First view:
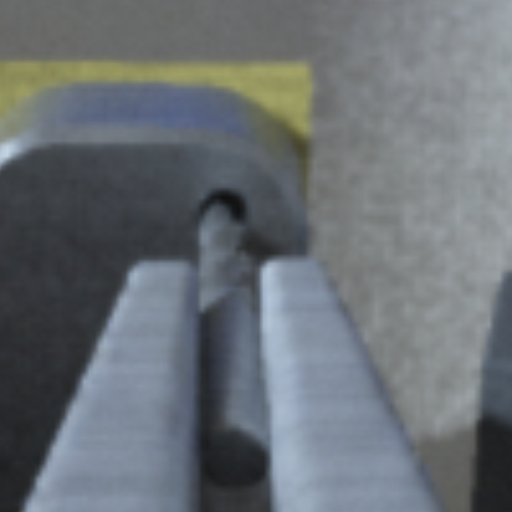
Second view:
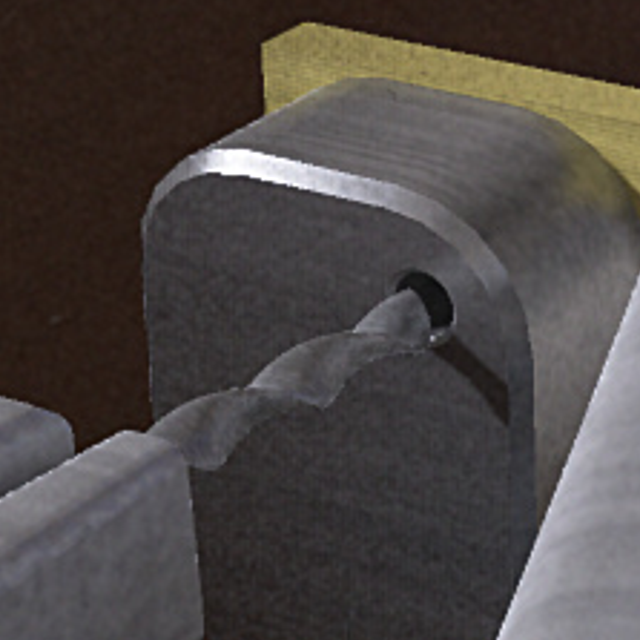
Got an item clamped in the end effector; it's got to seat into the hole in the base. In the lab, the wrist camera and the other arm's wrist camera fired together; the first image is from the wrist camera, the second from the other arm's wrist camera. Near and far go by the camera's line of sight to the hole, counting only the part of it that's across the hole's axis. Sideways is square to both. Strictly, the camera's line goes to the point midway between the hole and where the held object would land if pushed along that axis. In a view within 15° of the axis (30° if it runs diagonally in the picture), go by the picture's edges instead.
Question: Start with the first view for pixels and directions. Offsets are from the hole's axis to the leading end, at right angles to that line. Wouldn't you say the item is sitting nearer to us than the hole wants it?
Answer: No
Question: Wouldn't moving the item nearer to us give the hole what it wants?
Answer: Yes
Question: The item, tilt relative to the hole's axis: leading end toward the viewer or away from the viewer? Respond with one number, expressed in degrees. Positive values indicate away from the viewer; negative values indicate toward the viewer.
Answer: 6
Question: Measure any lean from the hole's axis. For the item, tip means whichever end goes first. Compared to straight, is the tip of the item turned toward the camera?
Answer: No
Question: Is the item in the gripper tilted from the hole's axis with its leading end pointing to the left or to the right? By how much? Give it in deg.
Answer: 1° left
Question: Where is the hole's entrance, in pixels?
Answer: (223, 215)
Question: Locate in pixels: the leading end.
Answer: (223, 224)
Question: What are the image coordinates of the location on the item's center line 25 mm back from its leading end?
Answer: (227, 298)
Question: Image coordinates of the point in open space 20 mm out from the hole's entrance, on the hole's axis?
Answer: (224, 297)
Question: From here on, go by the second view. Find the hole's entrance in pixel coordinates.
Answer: (419, 308)
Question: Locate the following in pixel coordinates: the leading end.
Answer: (417, 319)
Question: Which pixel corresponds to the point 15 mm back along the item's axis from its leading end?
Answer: (279, 394)
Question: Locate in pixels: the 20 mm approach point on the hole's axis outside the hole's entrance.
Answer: (229, 442)
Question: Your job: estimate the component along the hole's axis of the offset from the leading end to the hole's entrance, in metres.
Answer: 0.000
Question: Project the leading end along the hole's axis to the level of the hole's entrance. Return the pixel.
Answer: (420, 317)
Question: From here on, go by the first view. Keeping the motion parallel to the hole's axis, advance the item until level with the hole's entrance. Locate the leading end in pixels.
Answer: (223, 222)
